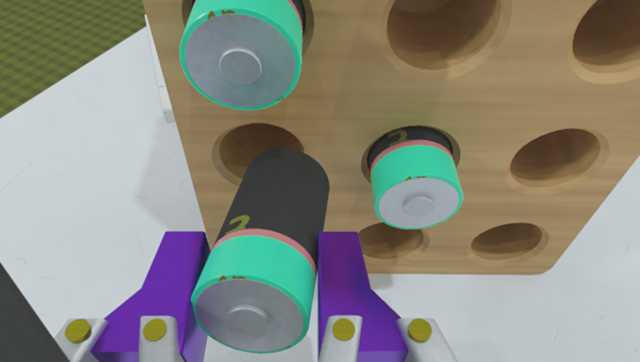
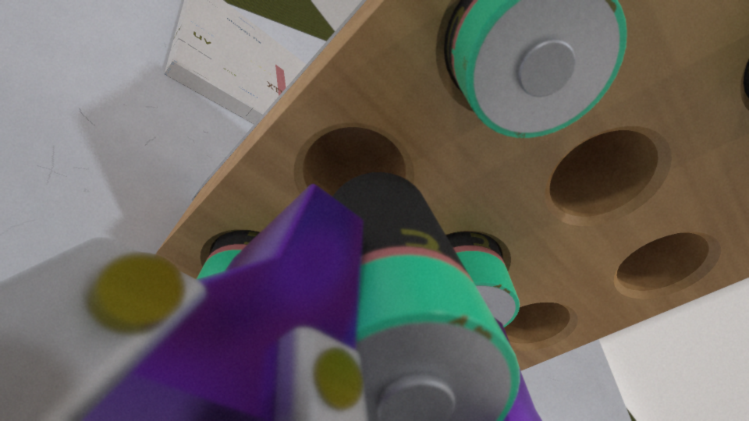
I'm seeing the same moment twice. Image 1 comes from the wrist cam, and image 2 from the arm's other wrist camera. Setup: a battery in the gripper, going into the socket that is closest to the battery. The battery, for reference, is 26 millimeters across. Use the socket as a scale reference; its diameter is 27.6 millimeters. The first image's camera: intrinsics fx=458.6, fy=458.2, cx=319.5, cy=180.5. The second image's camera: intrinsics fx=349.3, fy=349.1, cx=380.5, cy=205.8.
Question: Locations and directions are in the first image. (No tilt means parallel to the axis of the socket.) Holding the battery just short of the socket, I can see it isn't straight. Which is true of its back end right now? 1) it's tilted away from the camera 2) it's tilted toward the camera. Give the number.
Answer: 2
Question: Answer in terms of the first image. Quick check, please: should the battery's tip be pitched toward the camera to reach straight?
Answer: Yes
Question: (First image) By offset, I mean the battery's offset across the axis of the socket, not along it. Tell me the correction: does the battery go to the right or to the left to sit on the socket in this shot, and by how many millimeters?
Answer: To the left, 8 millimeters
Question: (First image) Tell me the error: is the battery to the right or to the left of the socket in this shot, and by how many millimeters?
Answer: To the right, 8 millimeters
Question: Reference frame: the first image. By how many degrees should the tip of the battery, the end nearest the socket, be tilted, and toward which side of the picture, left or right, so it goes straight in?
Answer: 8° to the left
